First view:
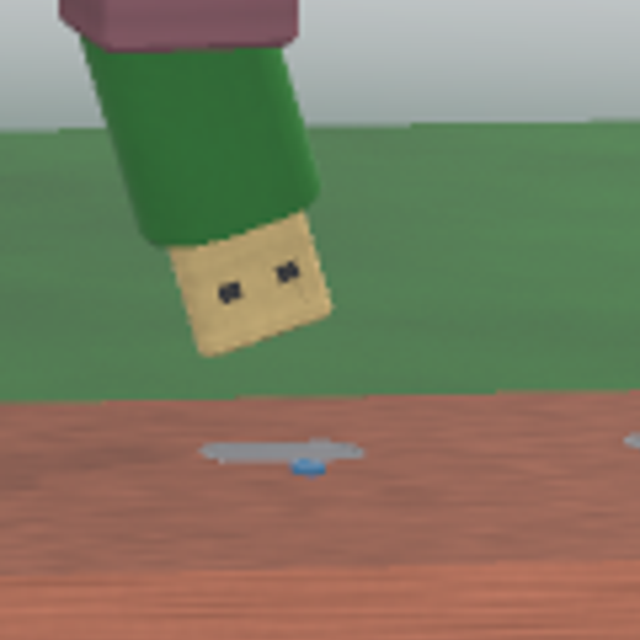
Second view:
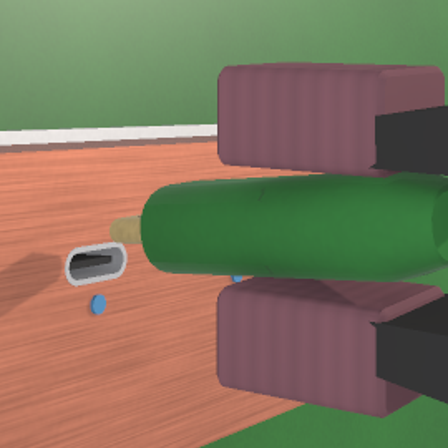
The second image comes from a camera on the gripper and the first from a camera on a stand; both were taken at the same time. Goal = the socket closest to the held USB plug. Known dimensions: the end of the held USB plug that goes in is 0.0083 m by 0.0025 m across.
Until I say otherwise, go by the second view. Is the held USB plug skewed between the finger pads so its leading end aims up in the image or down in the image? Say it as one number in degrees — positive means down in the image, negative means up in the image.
8
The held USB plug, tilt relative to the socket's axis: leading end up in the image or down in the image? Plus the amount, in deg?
1° down
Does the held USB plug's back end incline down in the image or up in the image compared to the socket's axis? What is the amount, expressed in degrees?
1° up
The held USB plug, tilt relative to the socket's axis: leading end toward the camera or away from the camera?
away
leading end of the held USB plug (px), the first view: (266, 333)
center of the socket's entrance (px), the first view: (282, 451)
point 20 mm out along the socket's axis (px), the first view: (291, 104)
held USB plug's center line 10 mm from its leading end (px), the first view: (217, 168)
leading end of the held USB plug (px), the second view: (142, 226)
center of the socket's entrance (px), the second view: (96, 263)
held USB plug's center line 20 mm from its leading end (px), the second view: (267, 225)
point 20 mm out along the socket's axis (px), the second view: (257, 272)
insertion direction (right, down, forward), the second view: [-0.86, 0.07, 0.50]
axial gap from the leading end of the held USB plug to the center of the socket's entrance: 5.8 mm
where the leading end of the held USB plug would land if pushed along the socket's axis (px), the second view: (98, 224)
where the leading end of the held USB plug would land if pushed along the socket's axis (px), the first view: (263, 433)
